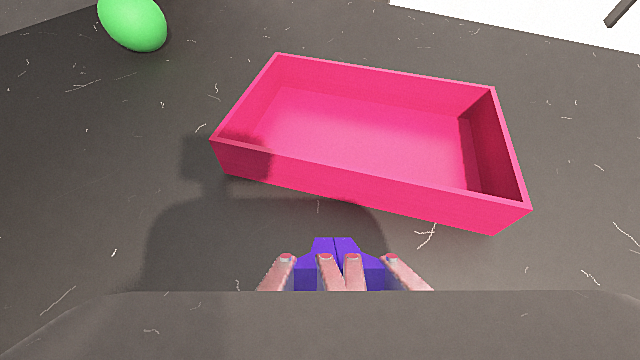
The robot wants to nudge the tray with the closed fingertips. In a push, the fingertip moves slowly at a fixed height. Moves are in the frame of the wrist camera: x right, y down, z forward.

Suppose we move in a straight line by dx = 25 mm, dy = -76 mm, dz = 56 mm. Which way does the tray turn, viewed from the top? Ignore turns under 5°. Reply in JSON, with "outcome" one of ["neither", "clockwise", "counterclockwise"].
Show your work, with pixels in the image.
The push goes from (332, 256) to (362, 128).
In the image, it goes mostly up.
The center of mass is at (363, 134). Projected to the push's height, it's at (368, 115).
The push's line passes through the center of mass.
Pushing up, through the center of mass, slides it with almost no turn.
Answer: {"outcome": "neither"}

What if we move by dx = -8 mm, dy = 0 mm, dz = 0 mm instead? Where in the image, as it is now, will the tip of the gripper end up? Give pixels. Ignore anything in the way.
(316, 256)

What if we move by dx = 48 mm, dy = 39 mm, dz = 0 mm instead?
(428, 333)

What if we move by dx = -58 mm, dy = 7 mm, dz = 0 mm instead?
(216, 269)
